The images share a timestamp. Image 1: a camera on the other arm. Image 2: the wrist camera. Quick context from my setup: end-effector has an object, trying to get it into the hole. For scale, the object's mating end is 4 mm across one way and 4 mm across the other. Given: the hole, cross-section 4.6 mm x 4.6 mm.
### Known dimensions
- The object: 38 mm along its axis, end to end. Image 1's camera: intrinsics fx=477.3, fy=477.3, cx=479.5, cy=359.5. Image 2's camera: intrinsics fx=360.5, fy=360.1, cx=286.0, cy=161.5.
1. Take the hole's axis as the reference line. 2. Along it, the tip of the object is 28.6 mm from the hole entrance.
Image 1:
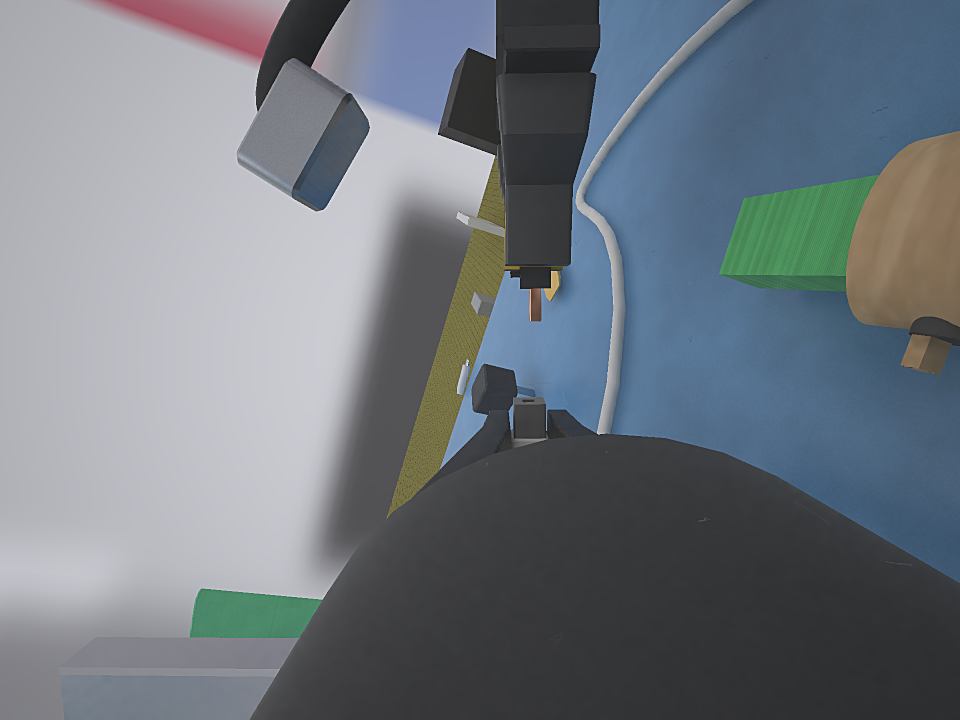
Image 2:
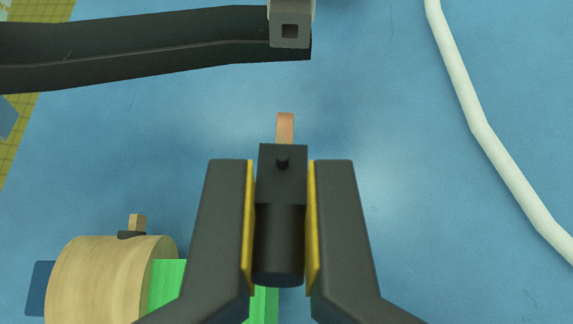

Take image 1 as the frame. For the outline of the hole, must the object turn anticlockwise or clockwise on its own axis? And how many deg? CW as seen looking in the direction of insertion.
0°
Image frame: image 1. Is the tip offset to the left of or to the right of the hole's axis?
Right
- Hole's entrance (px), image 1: [528, 400]
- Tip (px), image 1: [535, 321]
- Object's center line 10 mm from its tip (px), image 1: [535, 292]
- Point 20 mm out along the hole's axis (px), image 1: [528, 345]
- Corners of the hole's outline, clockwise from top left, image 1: [522, 399], [534, 399], [535, 402], [522, 402]
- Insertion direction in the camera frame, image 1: [0.02, 0.99, 0.14]
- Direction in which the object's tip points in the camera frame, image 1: [0.02, 0.99, 0.14]
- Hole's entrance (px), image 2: [289, 31]
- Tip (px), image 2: [285, 117]
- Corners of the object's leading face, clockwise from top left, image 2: [276, 111], [294, 112], [293, 123], [276, 122]
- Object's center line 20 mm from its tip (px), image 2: [281, 193]
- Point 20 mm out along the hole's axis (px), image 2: [287, 83]
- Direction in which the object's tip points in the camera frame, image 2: [0.04, -0.84, 0.55]
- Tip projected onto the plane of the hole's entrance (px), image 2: [289, 38]
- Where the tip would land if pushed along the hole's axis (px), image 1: [535, 400]
